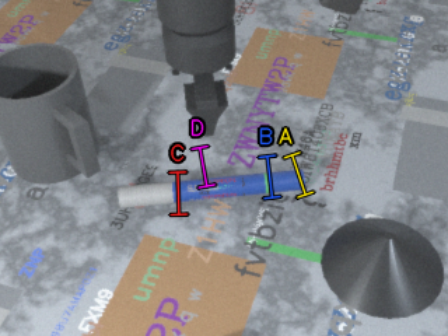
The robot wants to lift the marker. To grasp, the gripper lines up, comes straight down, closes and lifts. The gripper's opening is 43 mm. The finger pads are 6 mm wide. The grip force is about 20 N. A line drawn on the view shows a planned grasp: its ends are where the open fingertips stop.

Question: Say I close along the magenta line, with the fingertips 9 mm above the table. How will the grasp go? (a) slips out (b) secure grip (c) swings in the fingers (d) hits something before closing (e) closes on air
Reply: d
